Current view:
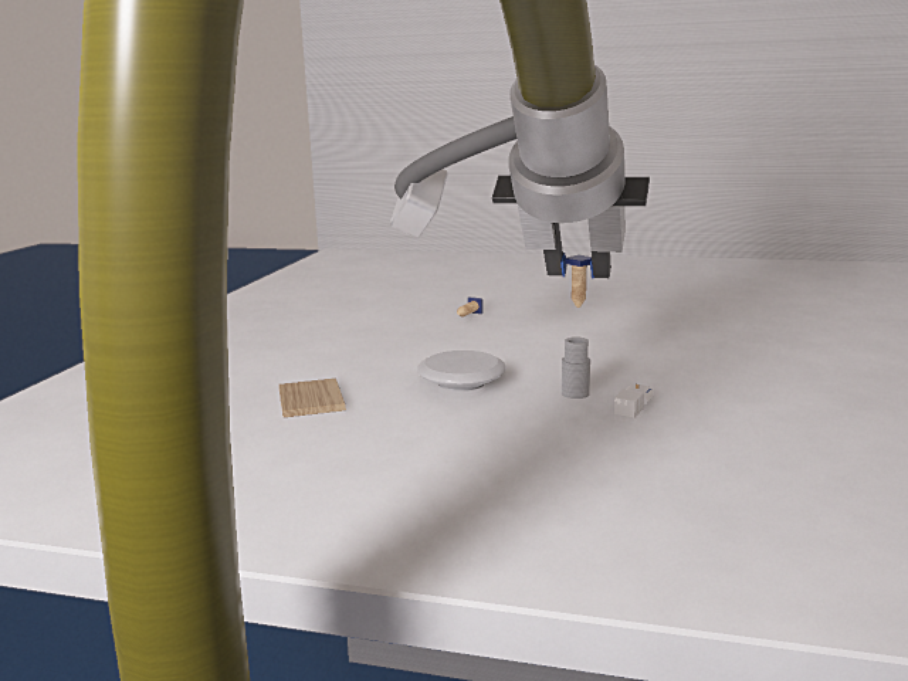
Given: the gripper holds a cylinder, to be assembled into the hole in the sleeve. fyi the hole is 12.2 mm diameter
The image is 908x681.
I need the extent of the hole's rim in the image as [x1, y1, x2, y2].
[568, 338, 584, 342]

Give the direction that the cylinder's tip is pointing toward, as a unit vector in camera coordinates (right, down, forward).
[0.02, 0.95, 0.30]

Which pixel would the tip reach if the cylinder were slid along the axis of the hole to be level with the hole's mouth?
[577, 338]

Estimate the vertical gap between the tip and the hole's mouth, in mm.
24.8 mm

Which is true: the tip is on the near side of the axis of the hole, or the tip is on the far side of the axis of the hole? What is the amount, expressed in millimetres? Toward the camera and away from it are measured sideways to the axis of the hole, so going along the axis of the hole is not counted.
Can't tell exactly from this view: probably between 0.0 mm and 16.0 mm to the far side. I'd look again from closer, or from another side.

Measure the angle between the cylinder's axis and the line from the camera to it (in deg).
75 degrees

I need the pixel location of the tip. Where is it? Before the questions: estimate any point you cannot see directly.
[578, 307]

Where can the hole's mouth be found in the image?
[576, 340]

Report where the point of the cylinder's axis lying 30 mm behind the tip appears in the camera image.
[579, 268]
